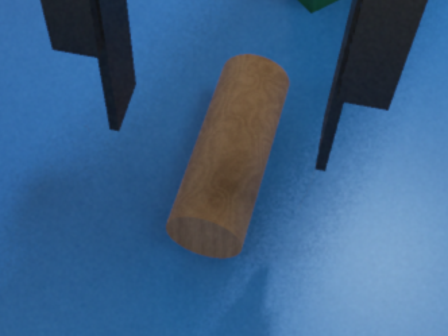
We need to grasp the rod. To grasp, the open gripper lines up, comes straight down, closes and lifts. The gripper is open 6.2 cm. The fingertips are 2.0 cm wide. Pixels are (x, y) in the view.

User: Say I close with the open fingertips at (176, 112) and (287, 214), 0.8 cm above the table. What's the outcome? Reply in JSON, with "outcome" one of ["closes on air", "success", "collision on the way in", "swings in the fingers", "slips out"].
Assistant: {"outcome": "success"}
